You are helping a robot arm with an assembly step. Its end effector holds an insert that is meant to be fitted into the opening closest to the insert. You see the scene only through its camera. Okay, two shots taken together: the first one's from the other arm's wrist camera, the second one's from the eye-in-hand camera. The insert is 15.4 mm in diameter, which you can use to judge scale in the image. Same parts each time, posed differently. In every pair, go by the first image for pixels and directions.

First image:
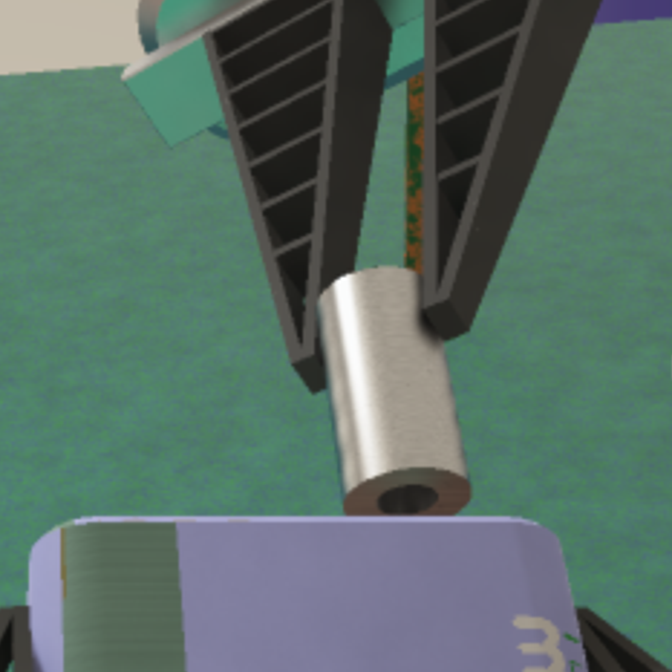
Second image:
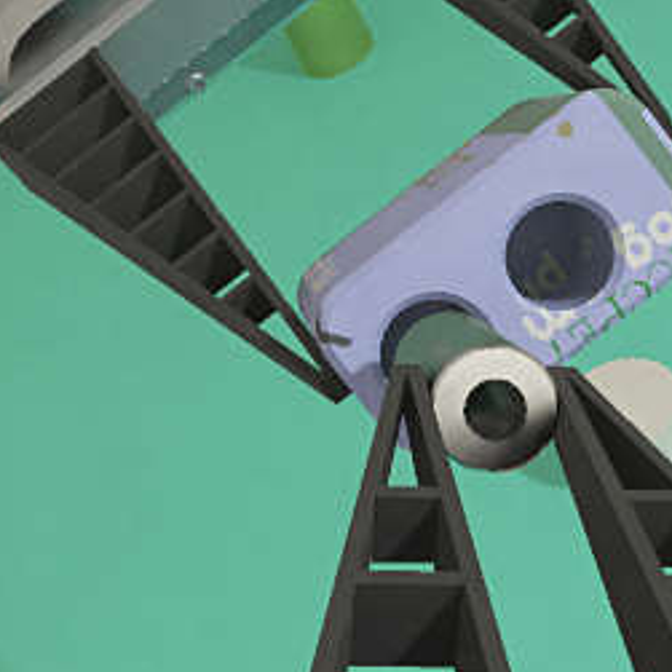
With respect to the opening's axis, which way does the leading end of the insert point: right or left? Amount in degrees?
0°
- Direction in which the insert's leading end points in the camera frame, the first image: [0.00, 0.86, -0.51]

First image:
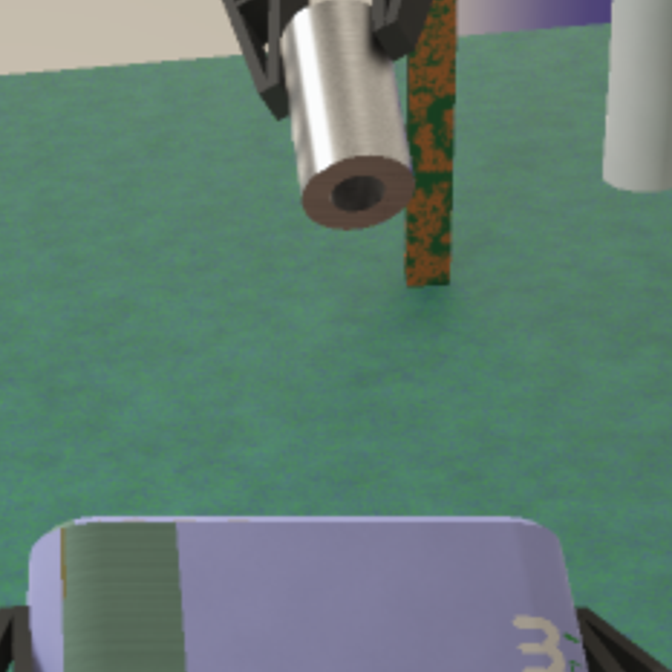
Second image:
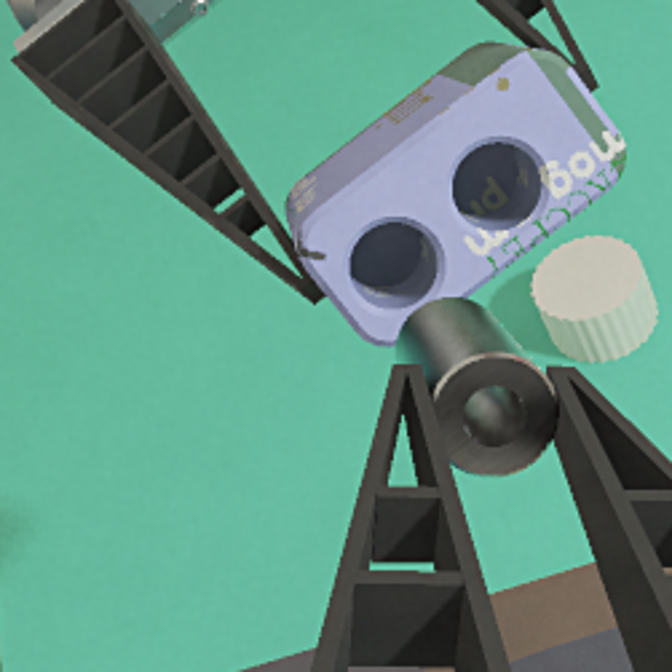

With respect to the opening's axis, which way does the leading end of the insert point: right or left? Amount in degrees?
0°
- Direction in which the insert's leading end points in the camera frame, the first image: [0.00, 0.86, -0.50]

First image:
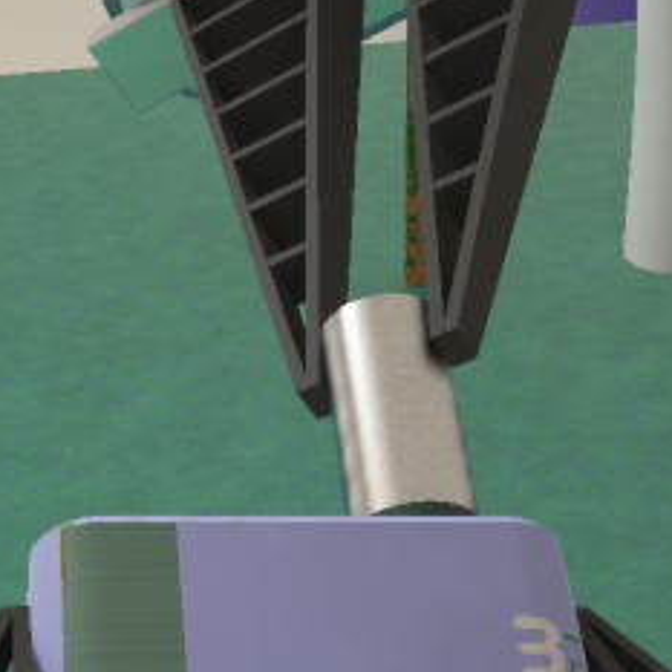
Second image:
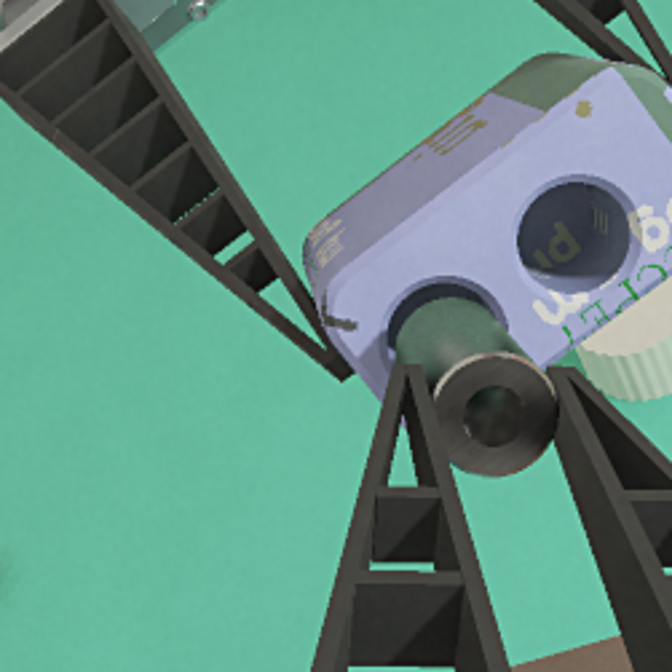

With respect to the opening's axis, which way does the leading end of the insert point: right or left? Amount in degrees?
0°
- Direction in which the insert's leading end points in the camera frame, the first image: [0.00, 0.87, -0.50]

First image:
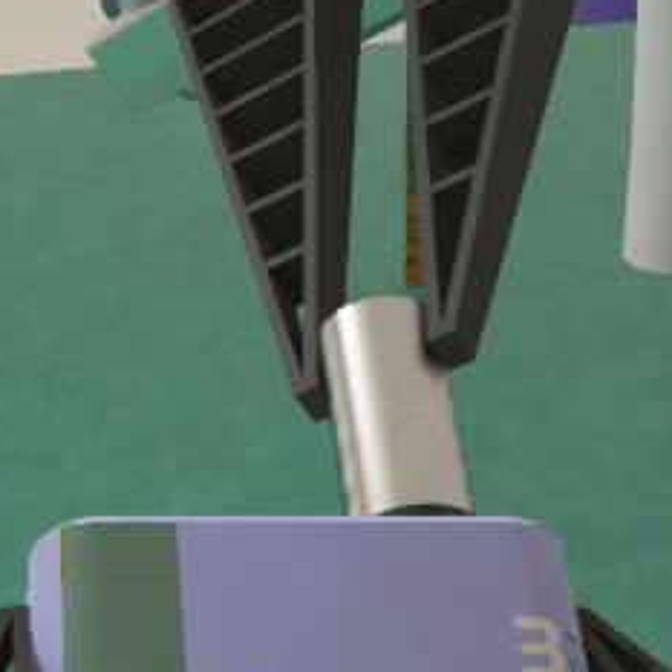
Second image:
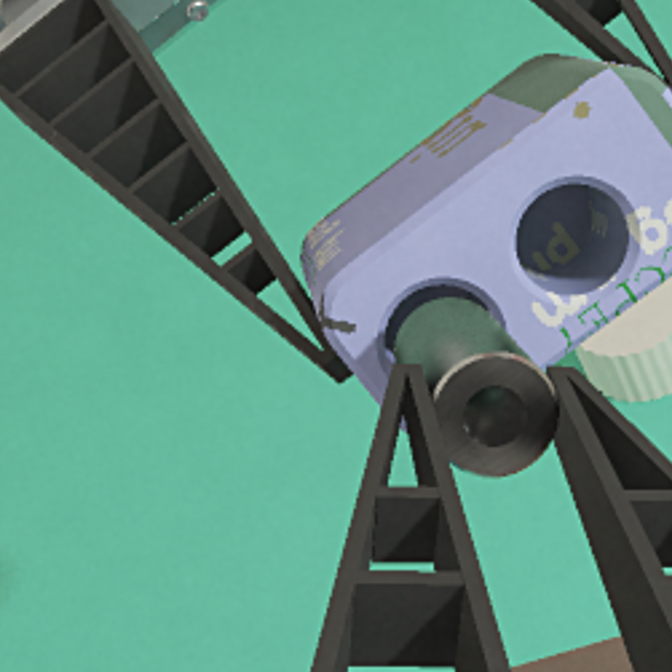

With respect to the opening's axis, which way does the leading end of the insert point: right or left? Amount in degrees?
0°
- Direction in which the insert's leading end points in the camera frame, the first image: [0.01, 0.86, -0.50]
